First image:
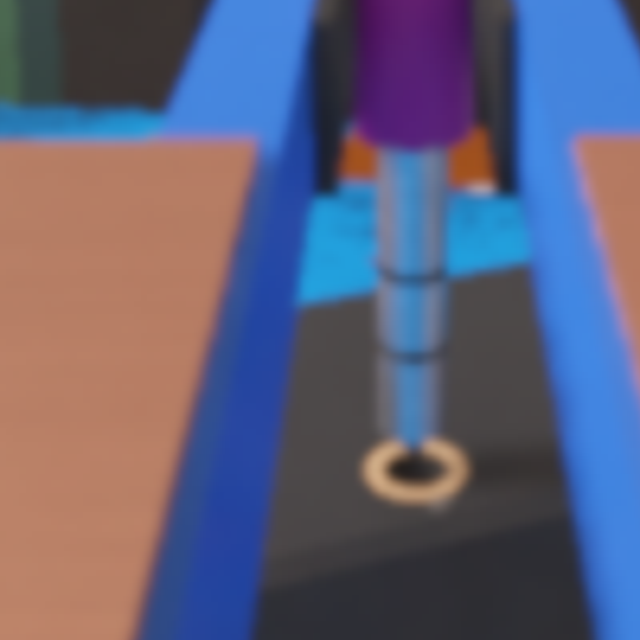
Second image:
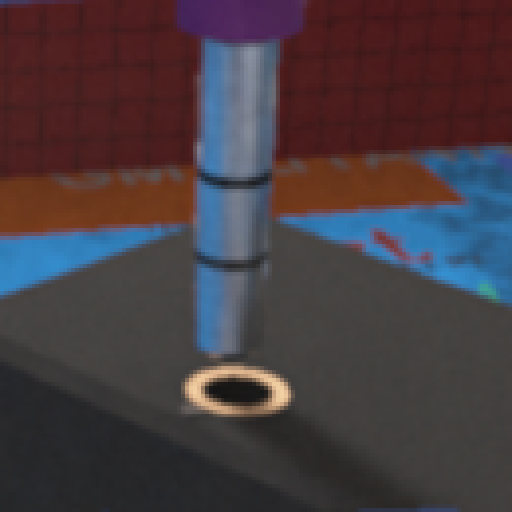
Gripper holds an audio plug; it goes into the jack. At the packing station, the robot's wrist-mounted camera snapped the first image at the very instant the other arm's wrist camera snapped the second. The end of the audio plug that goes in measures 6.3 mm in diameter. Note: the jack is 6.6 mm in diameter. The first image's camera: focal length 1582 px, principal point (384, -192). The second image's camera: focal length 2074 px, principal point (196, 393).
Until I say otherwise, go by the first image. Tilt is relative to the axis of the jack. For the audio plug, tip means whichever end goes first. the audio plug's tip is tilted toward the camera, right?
no
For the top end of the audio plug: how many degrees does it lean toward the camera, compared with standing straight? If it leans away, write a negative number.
+2°
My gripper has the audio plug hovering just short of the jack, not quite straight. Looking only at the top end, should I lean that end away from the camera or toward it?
Away from the camera.
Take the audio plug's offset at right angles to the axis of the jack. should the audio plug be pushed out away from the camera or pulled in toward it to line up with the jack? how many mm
pushed out away from the camera, 1 mm
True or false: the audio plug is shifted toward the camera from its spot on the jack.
True
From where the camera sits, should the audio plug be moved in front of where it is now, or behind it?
behind
